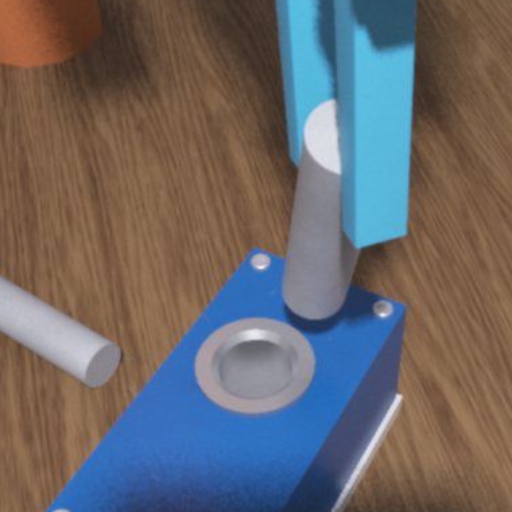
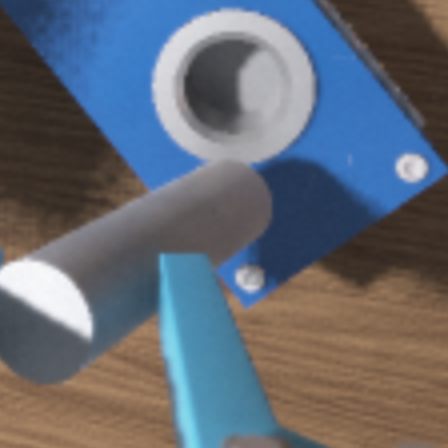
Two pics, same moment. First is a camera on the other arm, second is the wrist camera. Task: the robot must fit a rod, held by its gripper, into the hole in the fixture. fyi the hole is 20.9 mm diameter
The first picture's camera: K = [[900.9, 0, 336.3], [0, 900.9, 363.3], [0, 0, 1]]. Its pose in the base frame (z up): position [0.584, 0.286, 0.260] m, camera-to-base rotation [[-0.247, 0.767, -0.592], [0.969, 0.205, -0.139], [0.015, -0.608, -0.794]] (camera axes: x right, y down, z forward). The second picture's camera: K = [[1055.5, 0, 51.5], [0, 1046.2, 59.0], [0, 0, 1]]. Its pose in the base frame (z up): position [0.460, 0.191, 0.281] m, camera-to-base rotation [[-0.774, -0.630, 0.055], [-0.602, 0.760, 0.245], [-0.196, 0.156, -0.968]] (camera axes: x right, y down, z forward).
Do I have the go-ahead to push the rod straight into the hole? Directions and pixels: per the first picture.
Not yet. Tilt the rod's back end 5° to the left and 18° away from the viewer, pivoting on its tip. Shift the rod 17.2 mm to the left and 6.6 mm toward the viewer. Then guide it straight in.
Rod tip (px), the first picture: (314, 289)
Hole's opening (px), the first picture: (255, 363)
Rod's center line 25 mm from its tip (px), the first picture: (323, 247)
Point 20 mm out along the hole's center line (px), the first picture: (250, 317)
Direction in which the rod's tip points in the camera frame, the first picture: [-0.12, 0.33, 0.94]
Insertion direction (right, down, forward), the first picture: [-0.02, 0.61, 0.79]
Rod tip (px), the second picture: (229, 202)
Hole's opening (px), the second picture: (232, 88)
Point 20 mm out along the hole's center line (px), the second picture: (229, 107)
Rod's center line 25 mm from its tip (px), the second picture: (177, 234)
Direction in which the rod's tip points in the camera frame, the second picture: [0.50, -0.11, 0.86]
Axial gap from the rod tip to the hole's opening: 22.7 mm
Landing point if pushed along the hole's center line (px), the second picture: (232, 172)
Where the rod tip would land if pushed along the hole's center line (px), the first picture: (314, 342)
